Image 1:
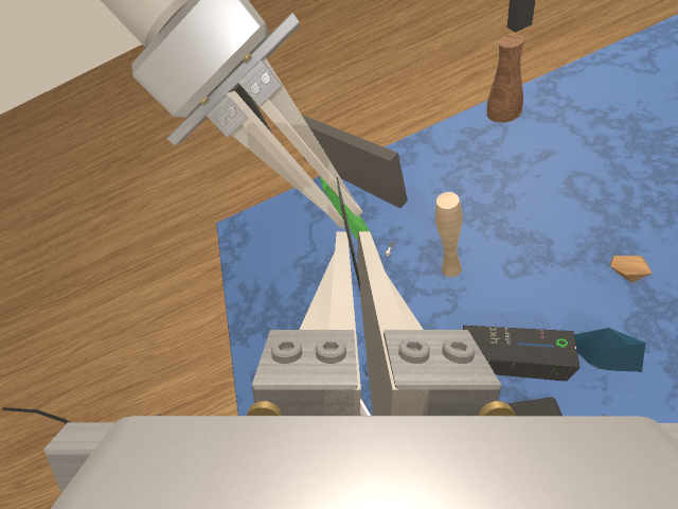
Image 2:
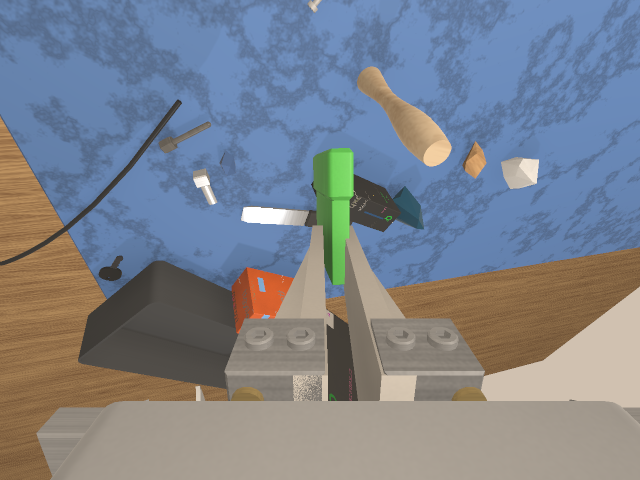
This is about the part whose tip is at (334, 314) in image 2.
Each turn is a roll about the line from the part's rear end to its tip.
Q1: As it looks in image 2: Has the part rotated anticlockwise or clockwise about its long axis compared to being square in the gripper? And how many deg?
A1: Clockwise, 13°
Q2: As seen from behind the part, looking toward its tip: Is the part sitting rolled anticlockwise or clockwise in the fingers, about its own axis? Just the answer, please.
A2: Anticlockwise
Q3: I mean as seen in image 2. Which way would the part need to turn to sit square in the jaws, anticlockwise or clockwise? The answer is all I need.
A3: Anticlockwise
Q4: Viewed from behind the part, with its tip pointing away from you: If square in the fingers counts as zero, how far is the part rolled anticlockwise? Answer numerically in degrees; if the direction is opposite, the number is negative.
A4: 13
